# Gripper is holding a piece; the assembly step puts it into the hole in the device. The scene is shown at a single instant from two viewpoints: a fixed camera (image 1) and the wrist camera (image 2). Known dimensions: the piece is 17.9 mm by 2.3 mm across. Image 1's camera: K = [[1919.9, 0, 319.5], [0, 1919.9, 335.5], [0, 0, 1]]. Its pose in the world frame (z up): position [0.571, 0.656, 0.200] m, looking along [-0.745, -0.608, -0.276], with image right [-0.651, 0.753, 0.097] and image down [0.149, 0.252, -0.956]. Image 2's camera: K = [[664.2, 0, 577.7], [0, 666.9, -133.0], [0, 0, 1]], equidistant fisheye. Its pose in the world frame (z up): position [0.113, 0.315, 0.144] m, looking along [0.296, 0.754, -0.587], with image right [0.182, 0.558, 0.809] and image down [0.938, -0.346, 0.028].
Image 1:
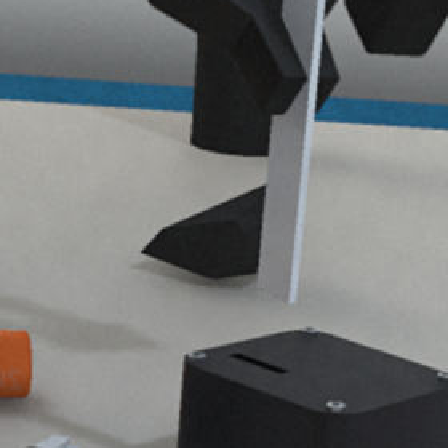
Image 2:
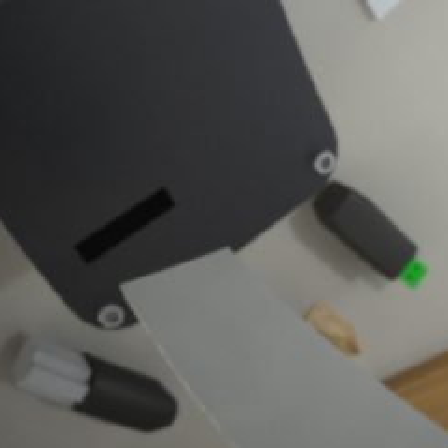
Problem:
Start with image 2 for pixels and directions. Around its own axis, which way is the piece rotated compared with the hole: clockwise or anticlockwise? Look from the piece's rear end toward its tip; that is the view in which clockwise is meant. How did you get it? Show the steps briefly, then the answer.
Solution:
Across its tip, its midline runs from (122, 290) to (229, 252)
Matched to the hole, that would run from (130, 304) to (222, 238)
So it's rolled about 18° clockwise
Final answer: Clockwise

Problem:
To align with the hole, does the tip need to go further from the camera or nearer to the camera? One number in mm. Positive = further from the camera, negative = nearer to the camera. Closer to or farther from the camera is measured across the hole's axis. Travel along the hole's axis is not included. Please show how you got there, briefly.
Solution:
Image 2: tip at (176, 271), hole at (125, 225)
Image 1: tip at (276, 295), hole at (259, 363)
Let g be the gap along the axis, d the offset away from image 2's camera, and s the offset to the right in image 2
s ≈ 2.5 mm
In image 2 it looks 9.2 mm out along the axis: 0.53 g + 0.85 d - 0.02 s = 9.2
In image 1 it looks 19.4 mm out along the axis: 0.96 g - 0.22 d - 0.19 s = 19.4
Solving: g = 20.3 mm, d = -1.8 mm
Final answer: 1.8
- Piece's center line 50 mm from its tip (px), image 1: (292, 119)
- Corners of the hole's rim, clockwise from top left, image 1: (227, 355), (238, 353), (290, 371), (280, 374)
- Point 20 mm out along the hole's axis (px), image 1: (265, 295)
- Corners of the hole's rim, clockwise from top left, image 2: (72, 246), (164, 185), (176, 205), (87, 265)
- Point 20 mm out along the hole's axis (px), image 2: (168, 287)
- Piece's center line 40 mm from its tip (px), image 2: (340, 447)
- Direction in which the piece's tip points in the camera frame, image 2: [-0.81, -0.03, 0.59]
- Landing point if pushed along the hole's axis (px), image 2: (131, 210)
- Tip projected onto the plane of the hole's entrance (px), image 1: (269, 364)
